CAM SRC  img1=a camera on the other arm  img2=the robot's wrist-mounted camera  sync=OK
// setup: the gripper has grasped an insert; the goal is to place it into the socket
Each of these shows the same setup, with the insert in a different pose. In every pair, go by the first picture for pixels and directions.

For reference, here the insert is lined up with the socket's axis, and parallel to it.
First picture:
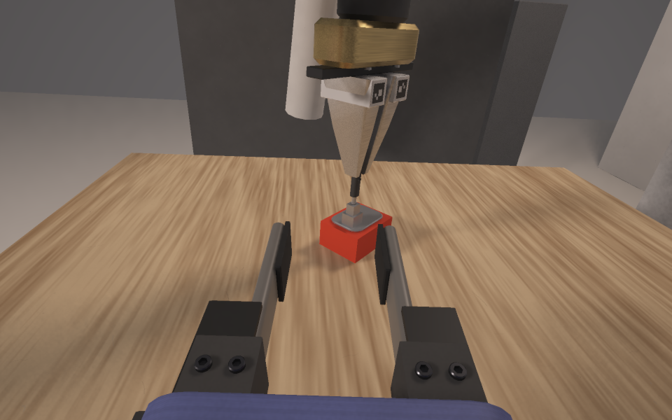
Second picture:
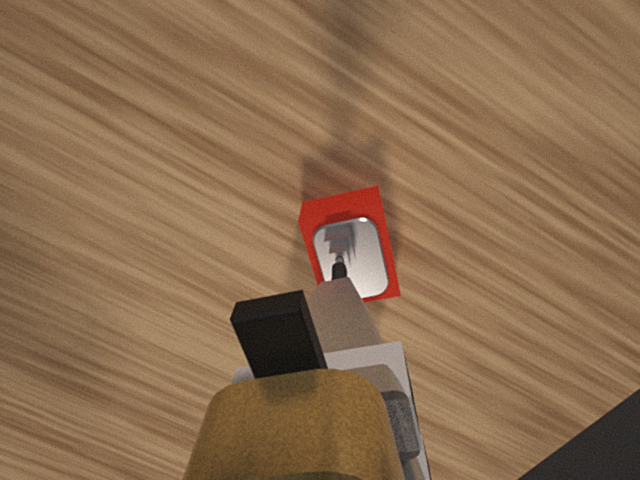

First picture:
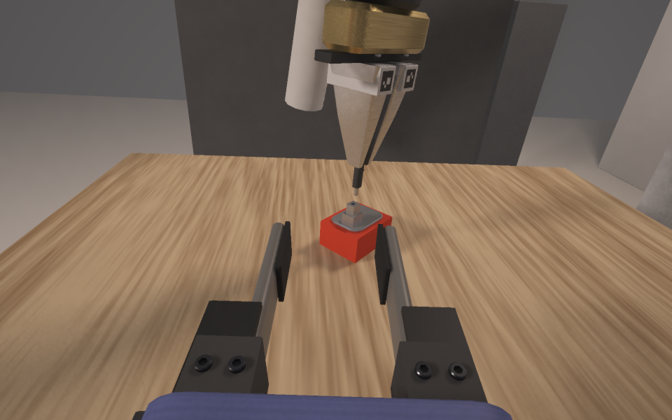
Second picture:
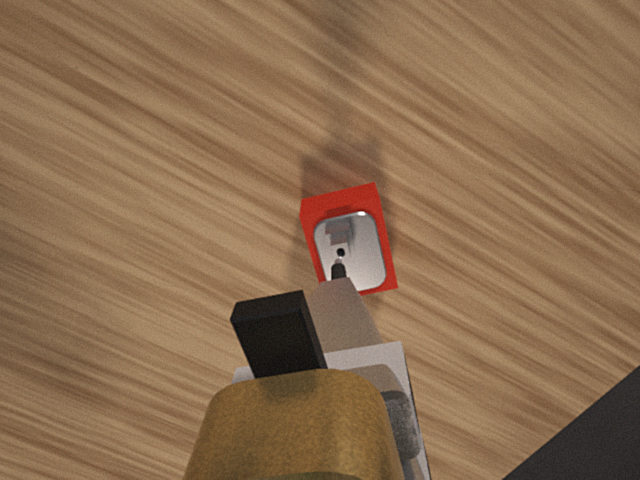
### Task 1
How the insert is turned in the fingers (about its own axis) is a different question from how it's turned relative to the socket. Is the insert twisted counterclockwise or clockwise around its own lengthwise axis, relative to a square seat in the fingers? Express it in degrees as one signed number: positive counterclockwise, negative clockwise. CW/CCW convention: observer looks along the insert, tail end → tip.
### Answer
0
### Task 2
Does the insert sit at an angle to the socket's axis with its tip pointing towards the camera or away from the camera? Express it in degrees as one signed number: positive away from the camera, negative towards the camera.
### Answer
0
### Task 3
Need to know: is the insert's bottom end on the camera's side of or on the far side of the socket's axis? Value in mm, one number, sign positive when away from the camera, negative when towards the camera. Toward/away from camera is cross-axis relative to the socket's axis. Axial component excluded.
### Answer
-0.7
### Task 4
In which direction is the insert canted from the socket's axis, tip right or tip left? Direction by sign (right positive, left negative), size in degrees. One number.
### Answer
-1
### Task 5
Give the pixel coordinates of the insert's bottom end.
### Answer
(355, 194)
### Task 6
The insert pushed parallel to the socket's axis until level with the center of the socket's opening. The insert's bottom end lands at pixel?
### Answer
(354, 204)
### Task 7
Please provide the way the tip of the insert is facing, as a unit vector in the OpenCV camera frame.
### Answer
[-0.07, 0.88, 0.46]
